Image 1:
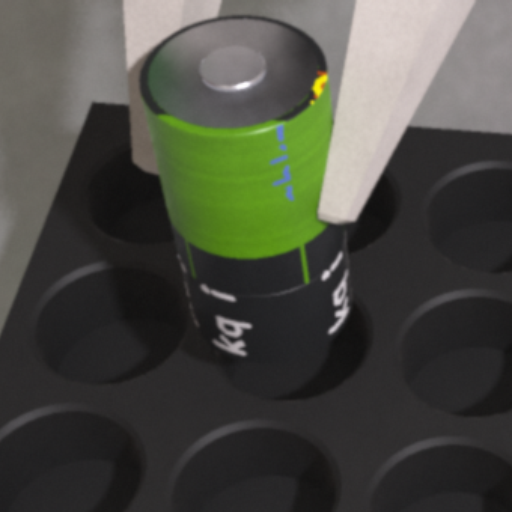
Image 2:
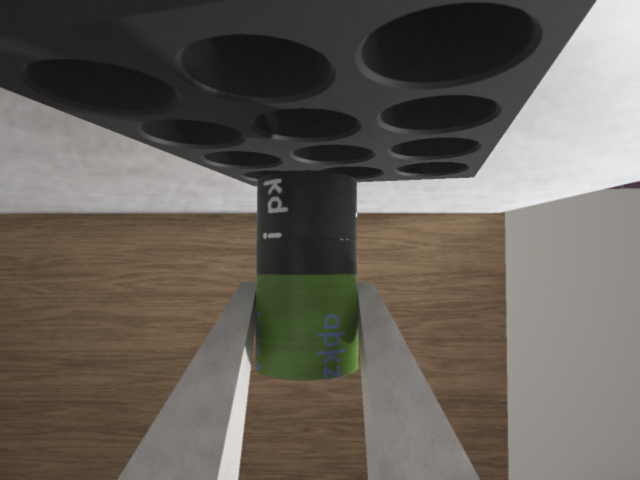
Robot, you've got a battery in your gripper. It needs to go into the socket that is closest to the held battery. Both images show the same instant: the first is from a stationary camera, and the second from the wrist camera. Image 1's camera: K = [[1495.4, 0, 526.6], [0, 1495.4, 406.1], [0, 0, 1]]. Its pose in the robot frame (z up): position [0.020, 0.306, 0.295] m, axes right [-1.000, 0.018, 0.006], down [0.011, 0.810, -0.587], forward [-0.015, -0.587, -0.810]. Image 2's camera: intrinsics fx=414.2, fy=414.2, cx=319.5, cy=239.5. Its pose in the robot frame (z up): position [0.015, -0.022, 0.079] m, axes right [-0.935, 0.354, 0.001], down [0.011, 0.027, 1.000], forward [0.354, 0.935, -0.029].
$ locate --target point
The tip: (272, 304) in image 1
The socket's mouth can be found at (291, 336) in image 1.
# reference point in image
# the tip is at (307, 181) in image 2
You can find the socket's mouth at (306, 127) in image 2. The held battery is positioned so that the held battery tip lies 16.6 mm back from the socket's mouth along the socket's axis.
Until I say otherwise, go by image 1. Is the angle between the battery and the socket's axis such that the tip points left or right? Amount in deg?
1° left
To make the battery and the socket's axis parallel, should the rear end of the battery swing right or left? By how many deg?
1° left
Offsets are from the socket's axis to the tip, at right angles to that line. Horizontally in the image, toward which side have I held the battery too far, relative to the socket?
The left.
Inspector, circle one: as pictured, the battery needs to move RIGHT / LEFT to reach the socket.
Right
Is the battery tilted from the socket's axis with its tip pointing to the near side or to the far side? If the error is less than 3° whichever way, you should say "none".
none
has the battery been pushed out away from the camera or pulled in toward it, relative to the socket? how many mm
pulled in toward the camera, 4.2 mm
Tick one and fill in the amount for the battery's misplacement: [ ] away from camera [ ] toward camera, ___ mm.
Toward camera, 4.2 mm
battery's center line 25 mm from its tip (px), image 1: (258, 218)
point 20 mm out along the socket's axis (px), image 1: (280, 276)
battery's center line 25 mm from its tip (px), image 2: (307, 256)
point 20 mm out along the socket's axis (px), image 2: (306, 189)
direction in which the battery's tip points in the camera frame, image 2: [0.00, -1.00, 0.07]
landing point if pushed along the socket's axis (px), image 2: (307, 131)
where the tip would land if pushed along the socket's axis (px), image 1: (283, 353)
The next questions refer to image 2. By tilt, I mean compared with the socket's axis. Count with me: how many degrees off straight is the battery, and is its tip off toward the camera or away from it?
2 degrees, away from the camera.
